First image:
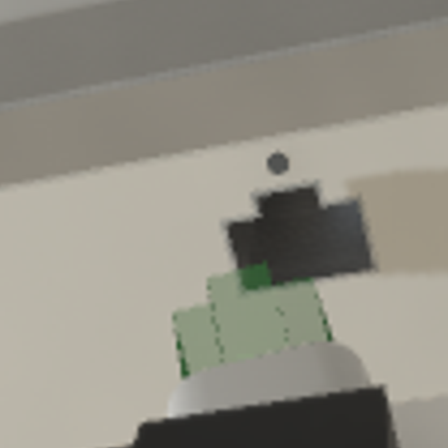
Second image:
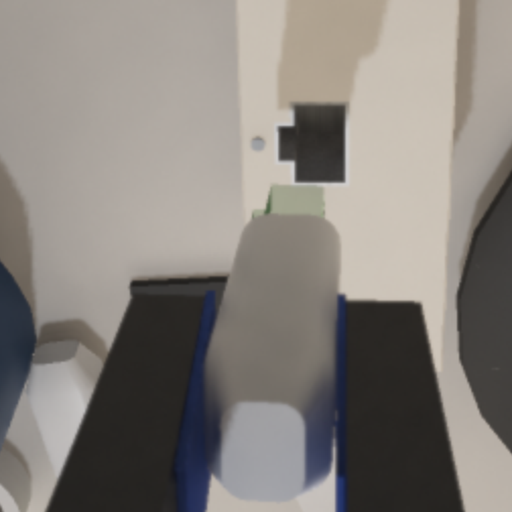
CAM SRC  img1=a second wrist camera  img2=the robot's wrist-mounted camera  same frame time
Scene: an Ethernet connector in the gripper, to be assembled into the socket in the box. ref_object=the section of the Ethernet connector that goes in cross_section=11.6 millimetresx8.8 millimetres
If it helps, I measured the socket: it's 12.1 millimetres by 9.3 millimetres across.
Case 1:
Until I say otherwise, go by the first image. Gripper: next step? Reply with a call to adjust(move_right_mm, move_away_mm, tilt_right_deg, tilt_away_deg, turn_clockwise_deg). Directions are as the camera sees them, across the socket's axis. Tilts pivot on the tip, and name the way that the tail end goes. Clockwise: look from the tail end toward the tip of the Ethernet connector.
adjust(3.1, 1.4, -10, 5, 0)

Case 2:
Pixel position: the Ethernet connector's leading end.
(251, 328)

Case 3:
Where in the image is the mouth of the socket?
(299, 246)

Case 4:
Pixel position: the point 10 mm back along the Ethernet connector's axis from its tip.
(265, 386)

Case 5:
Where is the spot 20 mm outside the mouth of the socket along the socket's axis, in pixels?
(285, 361)

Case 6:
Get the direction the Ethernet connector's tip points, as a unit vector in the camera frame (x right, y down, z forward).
[-0.10, -0.35, 0.93]

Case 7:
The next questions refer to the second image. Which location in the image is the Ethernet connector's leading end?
(297, 228)

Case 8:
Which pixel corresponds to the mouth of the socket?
(319, 144)

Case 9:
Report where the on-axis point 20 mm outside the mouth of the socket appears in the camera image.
(316, 220)

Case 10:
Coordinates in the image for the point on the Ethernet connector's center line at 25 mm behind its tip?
(284, 311)

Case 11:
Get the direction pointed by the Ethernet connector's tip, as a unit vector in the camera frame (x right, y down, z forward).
[0.11, -0.22, 0.97]

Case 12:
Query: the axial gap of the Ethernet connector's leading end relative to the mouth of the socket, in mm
18.1

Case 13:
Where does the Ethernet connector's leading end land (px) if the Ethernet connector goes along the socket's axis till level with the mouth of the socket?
(302, 159)

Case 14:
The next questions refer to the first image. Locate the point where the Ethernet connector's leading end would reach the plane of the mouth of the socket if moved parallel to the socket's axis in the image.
(267, 227)

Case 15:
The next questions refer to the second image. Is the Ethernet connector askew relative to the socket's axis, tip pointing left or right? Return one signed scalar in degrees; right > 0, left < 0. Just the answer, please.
1.7

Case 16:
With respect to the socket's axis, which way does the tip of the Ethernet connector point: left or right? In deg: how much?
1.7° right
